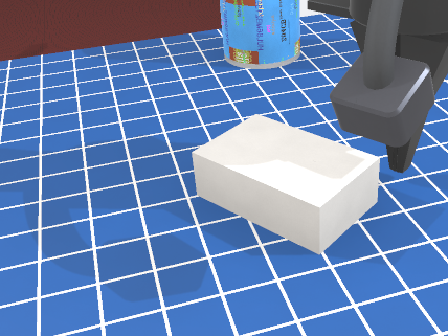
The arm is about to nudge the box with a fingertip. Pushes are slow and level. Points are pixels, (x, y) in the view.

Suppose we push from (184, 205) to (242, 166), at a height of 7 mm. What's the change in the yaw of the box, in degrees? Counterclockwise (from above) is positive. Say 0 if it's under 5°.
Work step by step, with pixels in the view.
In the view, it goes mostly right.
The center of mass is at (284, 177). Projected to the push's height, it's at (285, 189).
The push's line passes above the center of mass.
Pushing right, above the center of mass, turns it clockwise.
Answer: -32
